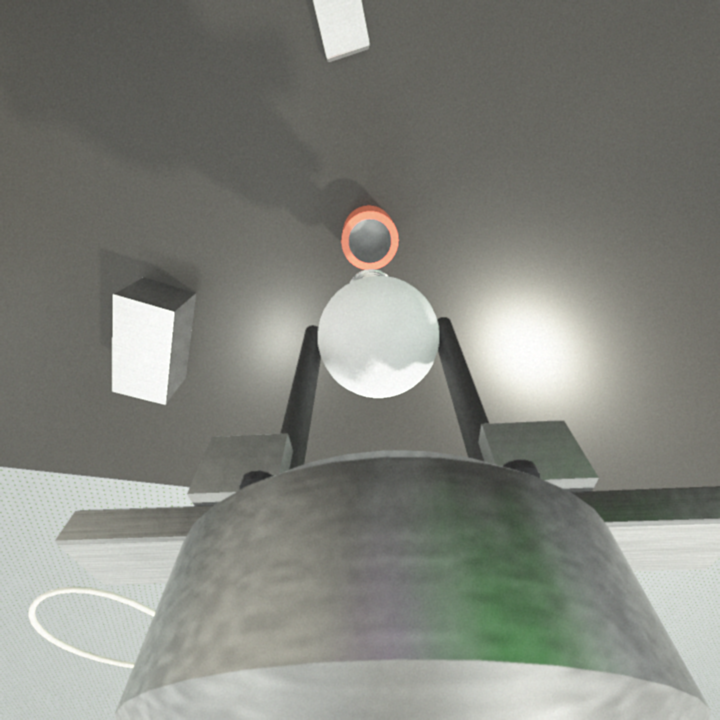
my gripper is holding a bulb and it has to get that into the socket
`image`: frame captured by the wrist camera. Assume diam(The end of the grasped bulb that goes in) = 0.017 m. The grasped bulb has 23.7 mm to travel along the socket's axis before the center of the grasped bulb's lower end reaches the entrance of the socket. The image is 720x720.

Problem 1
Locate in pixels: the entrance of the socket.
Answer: (369, 241)

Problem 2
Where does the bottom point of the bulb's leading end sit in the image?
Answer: (370, 307)

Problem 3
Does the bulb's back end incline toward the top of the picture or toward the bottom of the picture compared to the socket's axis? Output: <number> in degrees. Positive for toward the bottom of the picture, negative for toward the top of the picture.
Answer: 2.9

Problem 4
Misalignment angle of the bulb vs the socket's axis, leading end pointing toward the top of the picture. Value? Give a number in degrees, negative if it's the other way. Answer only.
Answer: 2.9

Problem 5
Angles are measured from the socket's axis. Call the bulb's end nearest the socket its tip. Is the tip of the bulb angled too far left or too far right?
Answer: Too far left

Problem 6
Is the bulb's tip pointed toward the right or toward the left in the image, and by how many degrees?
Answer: Toward the left, 1.6°

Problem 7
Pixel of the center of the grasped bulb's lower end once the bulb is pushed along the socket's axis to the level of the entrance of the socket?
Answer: (368, 271)

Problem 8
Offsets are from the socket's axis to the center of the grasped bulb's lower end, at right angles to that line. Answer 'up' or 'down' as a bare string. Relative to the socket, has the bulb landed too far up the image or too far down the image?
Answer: down

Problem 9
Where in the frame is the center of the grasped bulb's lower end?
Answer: (370, 289)

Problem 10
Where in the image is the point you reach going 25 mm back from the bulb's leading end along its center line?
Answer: (374, 317)

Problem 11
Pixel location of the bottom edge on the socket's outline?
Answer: (369, 263)

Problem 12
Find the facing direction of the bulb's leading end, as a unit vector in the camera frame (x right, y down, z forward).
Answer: [-0.04, -0.54, 0.84]
